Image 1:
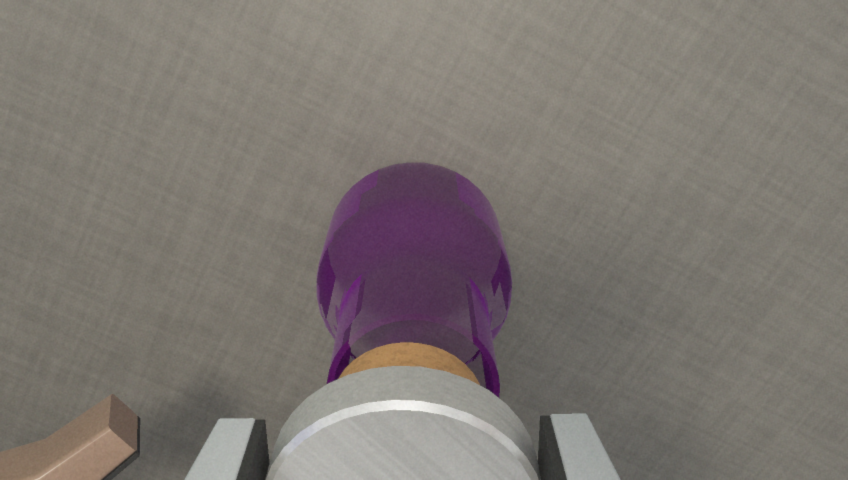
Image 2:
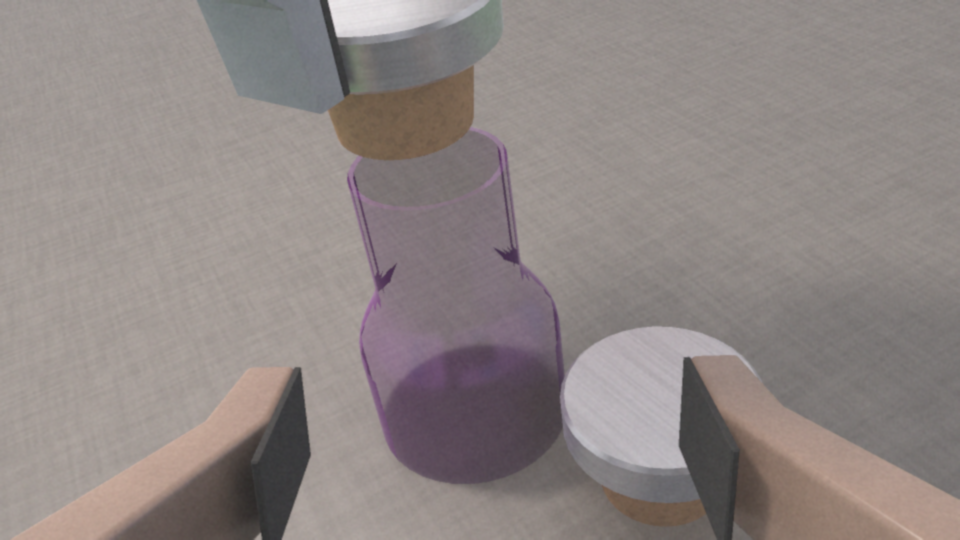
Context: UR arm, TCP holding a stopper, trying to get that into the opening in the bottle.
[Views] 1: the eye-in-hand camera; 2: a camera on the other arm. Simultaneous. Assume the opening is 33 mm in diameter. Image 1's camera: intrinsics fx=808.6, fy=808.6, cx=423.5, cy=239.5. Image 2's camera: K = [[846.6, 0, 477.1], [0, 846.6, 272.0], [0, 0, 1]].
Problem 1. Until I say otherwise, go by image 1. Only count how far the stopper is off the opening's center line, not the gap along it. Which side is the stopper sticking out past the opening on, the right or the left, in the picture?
left

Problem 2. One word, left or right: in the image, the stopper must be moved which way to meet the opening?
right

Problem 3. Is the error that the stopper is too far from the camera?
No

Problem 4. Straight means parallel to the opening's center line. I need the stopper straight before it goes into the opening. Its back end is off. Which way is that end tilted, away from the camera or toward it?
Away from the camera.

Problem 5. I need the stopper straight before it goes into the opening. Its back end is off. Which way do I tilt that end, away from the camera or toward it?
Toward the camera.
